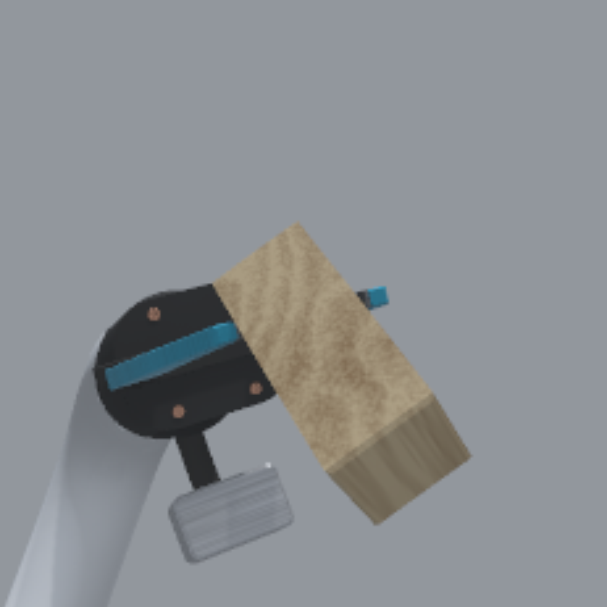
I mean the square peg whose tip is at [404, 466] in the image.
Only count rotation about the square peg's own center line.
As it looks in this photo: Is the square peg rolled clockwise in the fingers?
No
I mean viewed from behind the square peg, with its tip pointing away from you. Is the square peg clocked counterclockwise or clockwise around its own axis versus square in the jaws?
Clockwise
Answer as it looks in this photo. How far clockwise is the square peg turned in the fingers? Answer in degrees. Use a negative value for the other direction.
-32
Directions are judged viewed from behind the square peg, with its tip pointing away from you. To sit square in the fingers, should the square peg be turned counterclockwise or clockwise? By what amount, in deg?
32° counterclockwise
